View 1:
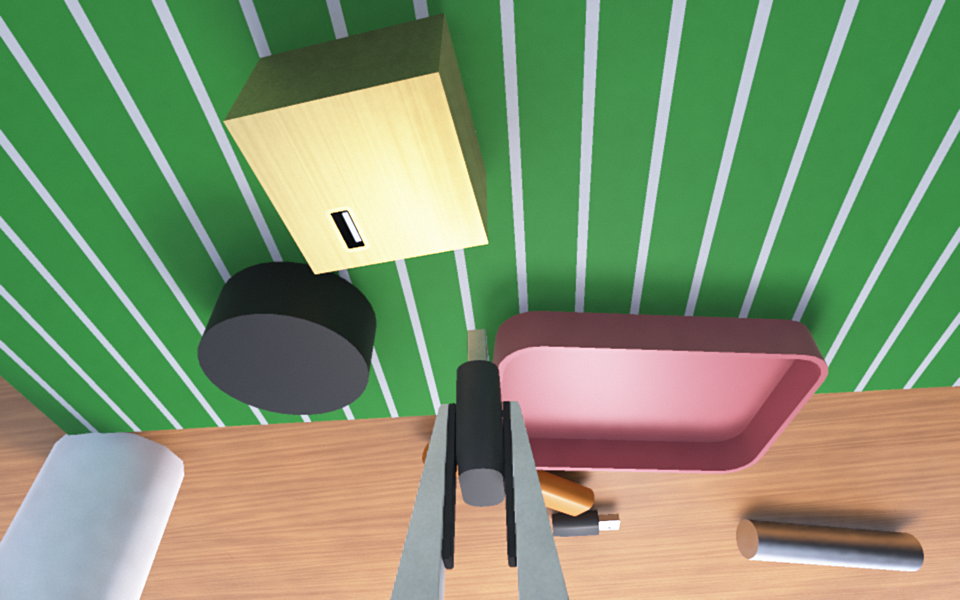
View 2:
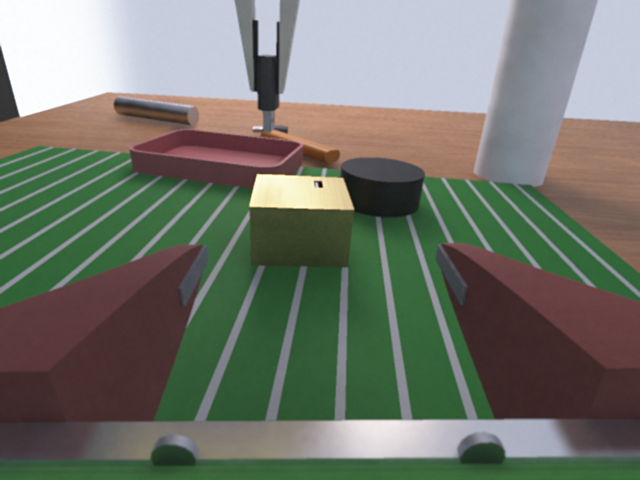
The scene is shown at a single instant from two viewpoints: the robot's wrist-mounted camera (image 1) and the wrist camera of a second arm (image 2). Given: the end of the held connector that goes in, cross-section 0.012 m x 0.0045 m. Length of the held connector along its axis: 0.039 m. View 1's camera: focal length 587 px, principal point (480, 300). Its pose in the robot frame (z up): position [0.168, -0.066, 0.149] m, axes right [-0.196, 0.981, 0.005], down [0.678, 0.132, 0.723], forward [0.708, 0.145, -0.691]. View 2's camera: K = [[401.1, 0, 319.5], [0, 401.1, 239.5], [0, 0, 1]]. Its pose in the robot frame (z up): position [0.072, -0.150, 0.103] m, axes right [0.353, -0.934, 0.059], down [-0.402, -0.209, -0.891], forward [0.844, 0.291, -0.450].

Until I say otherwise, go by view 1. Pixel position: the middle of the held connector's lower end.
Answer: (478, 344)
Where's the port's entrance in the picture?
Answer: (348, 229)
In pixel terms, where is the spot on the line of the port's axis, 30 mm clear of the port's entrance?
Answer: (327, 316)
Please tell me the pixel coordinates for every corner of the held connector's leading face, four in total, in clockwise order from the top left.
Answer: (467, 329), (485, 328), (488, 358), (471, 359)
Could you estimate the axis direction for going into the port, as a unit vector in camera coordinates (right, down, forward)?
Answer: [-0.01, -0.72, 0.69]
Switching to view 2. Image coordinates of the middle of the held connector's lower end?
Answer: (269, 130)
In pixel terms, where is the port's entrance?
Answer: (318, 184)
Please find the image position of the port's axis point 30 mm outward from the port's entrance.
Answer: (321, 128)
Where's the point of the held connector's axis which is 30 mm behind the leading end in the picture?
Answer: (268, 73)
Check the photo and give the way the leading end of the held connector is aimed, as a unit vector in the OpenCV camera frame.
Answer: [-0.04, 0.89, 0.46]
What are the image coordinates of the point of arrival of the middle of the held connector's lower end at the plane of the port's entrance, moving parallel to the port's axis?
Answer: (269, 168)
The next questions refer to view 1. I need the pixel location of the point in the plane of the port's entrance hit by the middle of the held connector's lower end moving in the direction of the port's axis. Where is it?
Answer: (478, 282)
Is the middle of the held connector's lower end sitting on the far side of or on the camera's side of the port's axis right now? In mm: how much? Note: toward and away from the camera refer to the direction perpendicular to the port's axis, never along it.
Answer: far side, 13.7 mm
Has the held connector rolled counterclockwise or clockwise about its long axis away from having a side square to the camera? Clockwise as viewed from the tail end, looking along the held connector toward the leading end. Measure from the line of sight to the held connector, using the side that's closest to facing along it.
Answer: counterclockwise
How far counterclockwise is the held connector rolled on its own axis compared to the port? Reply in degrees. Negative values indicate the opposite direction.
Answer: -9
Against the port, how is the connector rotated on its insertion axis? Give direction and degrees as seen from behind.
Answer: Clockwise 9°
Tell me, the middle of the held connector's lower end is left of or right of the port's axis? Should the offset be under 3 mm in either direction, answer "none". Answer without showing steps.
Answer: right
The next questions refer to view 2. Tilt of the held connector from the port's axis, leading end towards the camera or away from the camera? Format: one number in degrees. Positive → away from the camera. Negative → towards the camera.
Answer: 0
